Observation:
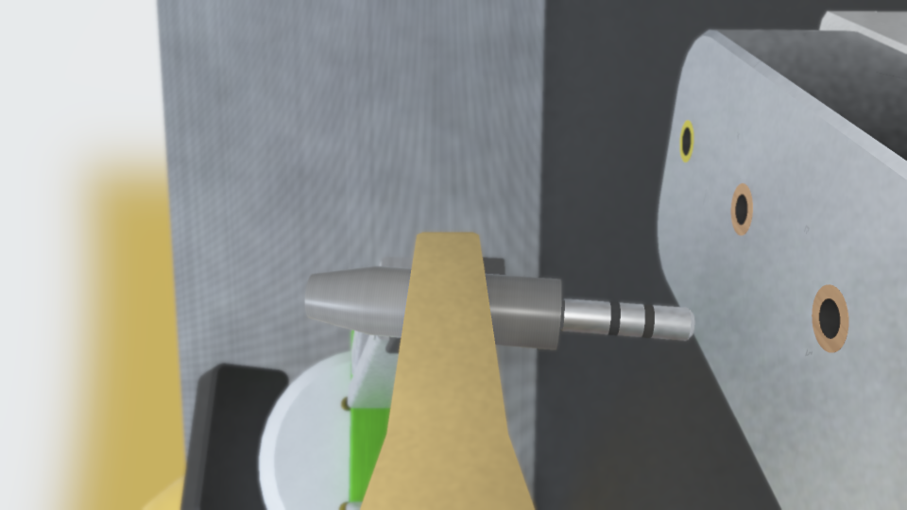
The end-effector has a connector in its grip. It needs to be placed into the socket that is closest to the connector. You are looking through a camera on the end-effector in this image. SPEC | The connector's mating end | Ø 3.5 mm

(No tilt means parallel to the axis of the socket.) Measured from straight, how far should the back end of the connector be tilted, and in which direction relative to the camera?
4.6°, toward the camera
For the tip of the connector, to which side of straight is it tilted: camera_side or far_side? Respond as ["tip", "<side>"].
["tip", "camera_side"]
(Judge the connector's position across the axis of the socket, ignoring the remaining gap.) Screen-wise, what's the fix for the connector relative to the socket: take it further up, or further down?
Take it further up on the screen.
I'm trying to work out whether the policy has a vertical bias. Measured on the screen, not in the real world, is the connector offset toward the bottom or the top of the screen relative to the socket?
Bottom
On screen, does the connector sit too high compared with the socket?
No
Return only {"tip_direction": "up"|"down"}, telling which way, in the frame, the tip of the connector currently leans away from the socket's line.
{"tip_direction": "down"}
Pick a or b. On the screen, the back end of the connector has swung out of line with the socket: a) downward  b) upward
b
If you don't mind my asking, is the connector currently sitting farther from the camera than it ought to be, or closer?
farther
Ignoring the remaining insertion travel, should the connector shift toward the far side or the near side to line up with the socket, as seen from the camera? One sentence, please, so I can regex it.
It should shift toward the near side.
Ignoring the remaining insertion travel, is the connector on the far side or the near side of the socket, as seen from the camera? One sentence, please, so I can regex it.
It is on the far side.
